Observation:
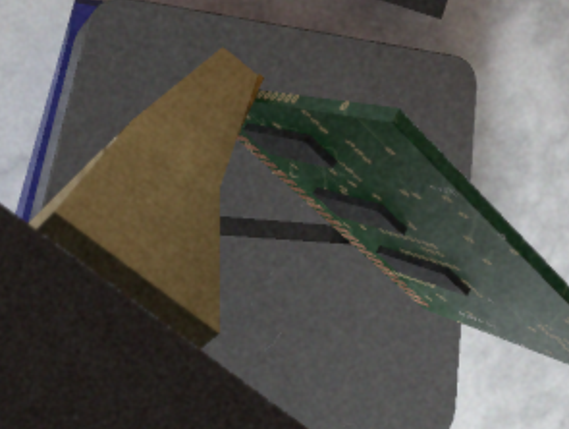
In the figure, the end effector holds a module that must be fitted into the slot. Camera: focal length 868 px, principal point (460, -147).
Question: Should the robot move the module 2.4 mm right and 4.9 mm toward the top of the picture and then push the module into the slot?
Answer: Not yet. That move goes the wrong way. Tilt the module's back end 14.5° left and 8.0° toward the top of the picture, pivoting on its leading end. Twist it 29.1° counterclockwise, as seen from its back end. Move the module 2.4 mm right and 4.9 mm toward the bottom of the picture. Then push it straight in.
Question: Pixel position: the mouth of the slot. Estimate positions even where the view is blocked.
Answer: (223, 225)
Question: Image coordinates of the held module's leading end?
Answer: (316, 204)
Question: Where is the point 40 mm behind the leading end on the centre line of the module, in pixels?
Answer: (514, 261)
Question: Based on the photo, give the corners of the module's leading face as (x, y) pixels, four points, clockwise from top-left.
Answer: (194, 84), (424, 296), (419, 306), (187, 94)
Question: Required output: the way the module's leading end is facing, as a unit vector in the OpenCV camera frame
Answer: [-0.68, 0.13, 0.72]
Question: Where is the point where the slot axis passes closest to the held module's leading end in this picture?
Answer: (329, 240)
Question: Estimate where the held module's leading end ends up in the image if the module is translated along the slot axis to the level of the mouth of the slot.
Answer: (214, 200)
